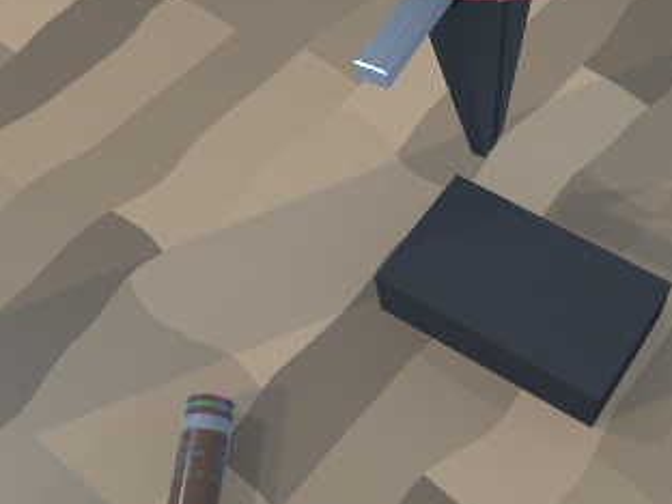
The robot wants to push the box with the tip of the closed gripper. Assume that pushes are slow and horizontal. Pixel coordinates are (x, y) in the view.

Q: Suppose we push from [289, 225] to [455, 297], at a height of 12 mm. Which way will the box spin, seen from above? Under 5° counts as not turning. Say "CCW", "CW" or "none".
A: CCW
